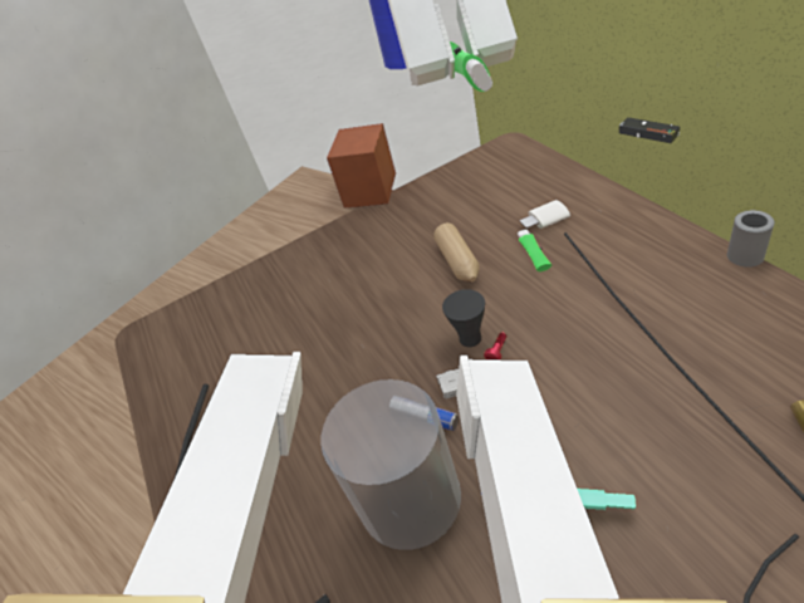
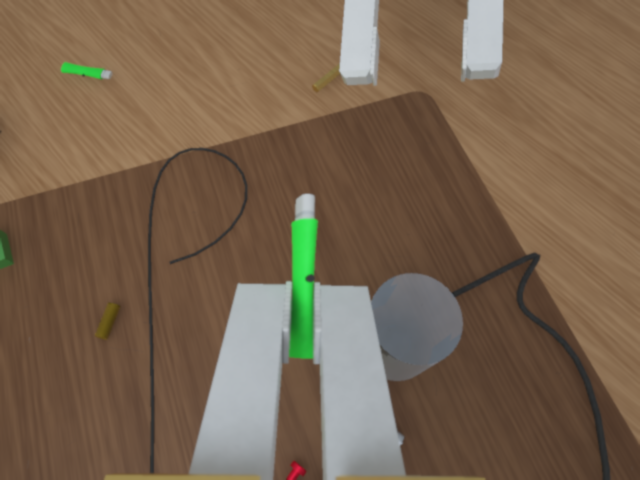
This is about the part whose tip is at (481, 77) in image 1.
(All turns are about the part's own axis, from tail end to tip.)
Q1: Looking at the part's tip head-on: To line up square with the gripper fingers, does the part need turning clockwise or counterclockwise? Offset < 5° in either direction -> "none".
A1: clockwise
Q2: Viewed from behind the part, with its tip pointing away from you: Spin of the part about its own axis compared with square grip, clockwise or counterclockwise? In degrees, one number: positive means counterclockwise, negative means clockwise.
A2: -21
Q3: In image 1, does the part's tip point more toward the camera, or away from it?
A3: toward
